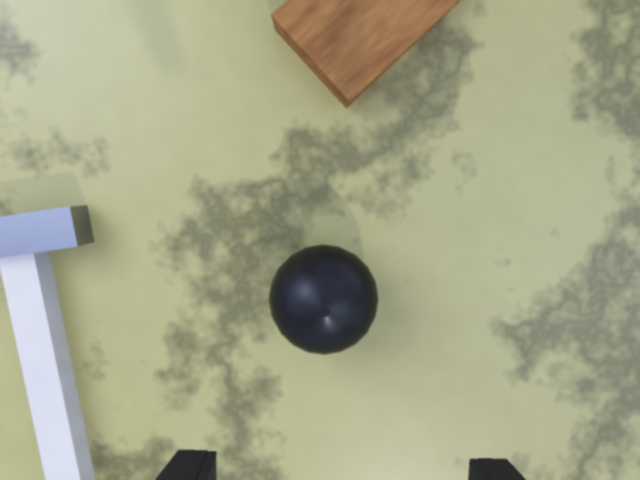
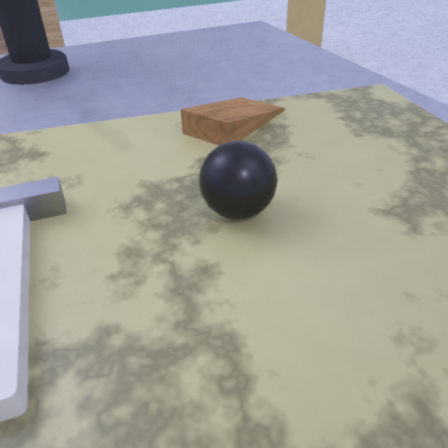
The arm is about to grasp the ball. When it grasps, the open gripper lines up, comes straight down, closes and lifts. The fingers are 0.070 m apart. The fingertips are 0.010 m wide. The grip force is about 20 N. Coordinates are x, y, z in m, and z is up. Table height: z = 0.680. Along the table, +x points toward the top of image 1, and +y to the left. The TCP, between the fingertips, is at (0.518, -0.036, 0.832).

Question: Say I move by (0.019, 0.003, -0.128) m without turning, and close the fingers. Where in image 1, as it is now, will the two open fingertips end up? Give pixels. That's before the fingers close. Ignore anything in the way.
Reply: (257, 299) and (392, 303)

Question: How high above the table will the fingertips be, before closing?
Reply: 0.024 m

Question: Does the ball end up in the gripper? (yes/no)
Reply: yes
